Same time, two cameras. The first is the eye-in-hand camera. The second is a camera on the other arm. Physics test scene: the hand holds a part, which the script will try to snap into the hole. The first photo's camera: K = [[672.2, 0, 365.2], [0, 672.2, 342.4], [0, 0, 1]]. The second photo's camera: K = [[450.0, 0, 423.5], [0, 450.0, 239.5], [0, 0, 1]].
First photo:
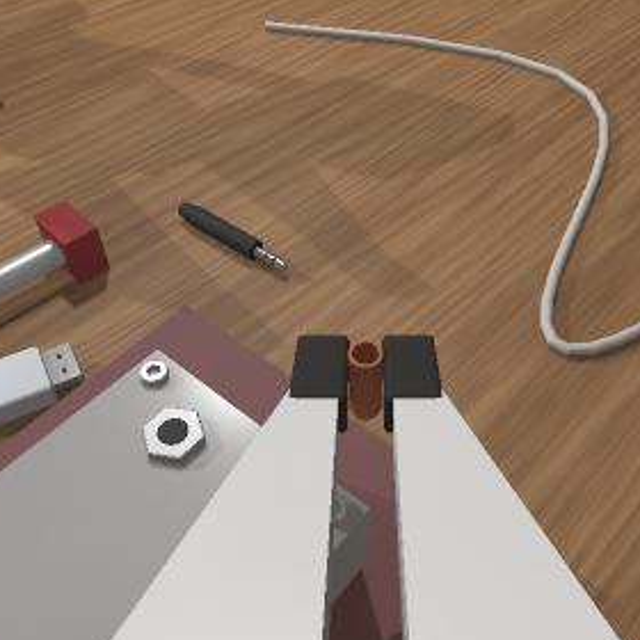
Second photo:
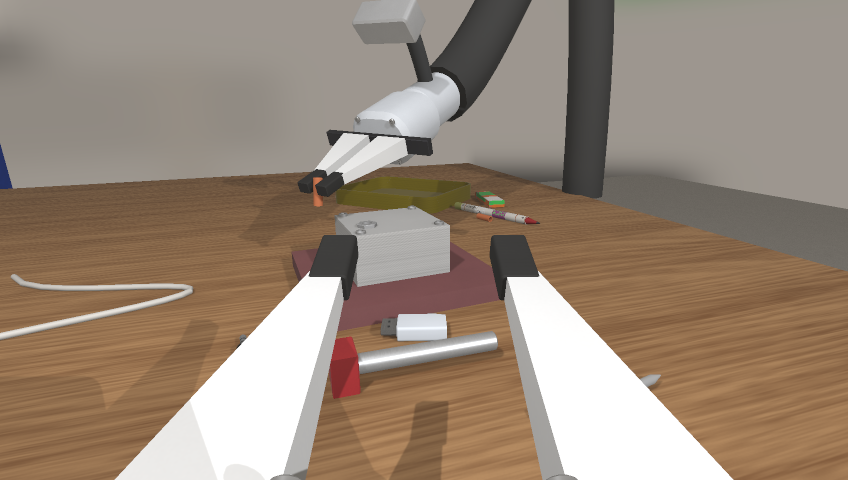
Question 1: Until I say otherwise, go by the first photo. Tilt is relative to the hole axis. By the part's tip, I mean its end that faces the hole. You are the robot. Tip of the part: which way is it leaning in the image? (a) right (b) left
a
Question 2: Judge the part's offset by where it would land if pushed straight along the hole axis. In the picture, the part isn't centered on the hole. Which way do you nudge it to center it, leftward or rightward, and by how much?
Leftward, 41 mm
